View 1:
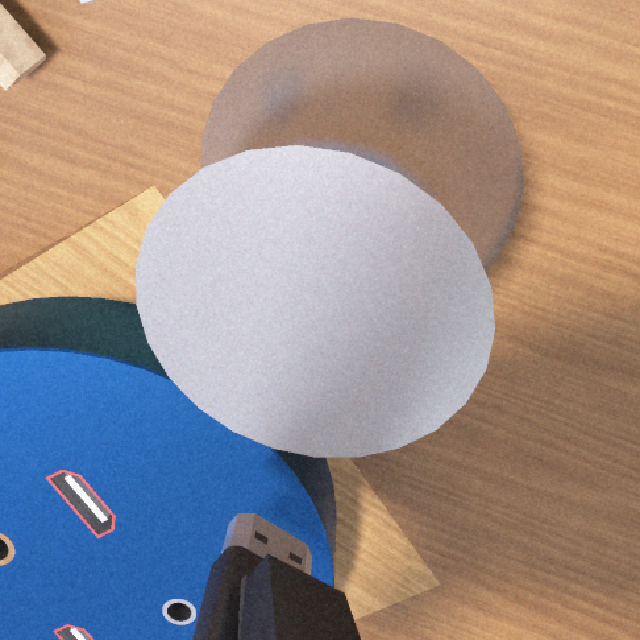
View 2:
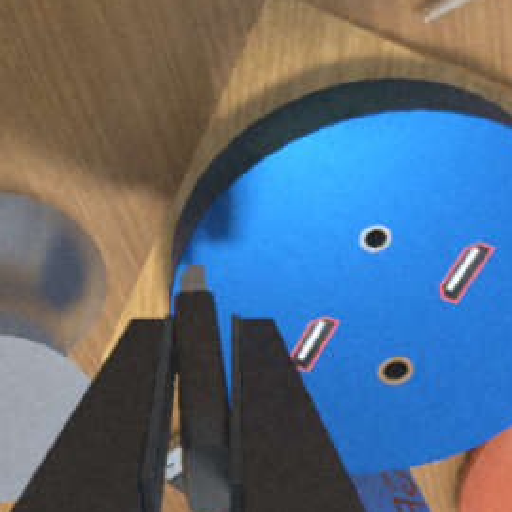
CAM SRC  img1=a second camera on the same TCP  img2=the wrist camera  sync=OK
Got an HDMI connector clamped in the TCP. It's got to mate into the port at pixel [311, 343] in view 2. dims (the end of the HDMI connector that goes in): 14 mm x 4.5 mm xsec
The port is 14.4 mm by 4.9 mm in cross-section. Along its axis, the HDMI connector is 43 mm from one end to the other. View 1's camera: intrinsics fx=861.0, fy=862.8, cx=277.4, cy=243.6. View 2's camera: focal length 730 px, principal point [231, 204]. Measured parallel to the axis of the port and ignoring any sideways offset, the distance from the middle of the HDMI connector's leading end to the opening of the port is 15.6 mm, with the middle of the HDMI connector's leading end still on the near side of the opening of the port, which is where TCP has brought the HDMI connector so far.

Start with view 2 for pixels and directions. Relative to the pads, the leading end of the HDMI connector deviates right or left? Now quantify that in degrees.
left, 6°
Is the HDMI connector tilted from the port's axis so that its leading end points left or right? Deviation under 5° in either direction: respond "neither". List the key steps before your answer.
Leading end at [192, 295]
30 mm back along its center line: [202, 411]
If it were straight, that would be at [193, 408]
The difference has a component of 8.0 px right
At about 6.51 px/mm, that's 8.0 / 6.51 = 1.2 mm
Its tail end leans asin(1.2 / 30) = 2° that way, so its leading end points left
=> neither
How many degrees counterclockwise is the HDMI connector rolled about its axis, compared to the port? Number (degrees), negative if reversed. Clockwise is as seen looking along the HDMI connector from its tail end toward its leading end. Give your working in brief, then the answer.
Across its leading end, its midline runs from [180, 296] to [204, 294]
Matched to the port, that would run from [181, 292] to [203, 298]
So it's rolled about 24° counterclockwise
=> 24
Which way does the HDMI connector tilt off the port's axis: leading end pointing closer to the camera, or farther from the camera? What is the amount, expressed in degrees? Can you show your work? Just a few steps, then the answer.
Leading end at [192, 295]
30 mm back along its center line: [202, 411]
If it were straight, that would be at [193, 408]
The difference has a component of 4.3 px farther from the camera
At about 4.92 px/mm, that's 4.3 / 4.92 = 0.9 mm
Its tail end leans asin(0.9 / 30) = 2° that way, so its leading end points closer to the camera
=> closer, 2°
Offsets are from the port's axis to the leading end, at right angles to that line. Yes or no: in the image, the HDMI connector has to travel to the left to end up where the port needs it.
No
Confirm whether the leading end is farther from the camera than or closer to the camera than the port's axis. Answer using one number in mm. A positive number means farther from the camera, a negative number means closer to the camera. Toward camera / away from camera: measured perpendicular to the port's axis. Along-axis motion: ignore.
-28.2
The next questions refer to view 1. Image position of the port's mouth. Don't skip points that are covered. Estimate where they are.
[85, 501]
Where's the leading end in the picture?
[273, 536]
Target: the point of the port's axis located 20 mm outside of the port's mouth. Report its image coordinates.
[49, 586]
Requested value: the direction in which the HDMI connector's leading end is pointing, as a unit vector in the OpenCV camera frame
[0.12, -0.41, 0.90]
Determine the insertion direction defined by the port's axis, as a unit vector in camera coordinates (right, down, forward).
[0.08, -0.39, 0.92]
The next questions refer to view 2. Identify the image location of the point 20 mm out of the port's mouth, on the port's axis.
[327, 406]
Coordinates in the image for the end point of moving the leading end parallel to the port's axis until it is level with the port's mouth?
[191, 252]
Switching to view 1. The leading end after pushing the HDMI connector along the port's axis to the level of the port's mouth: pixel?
[281, 473]
